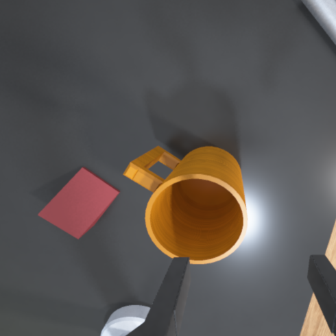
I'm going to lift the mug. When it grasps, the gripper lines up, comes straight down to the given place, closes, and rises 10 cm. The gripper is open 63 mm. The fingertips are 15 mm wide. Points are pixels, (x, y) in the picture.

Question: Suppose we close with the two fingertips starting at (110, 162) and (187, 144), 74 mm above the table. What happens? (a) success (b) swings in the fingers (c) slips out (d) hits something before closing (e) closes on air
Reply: c
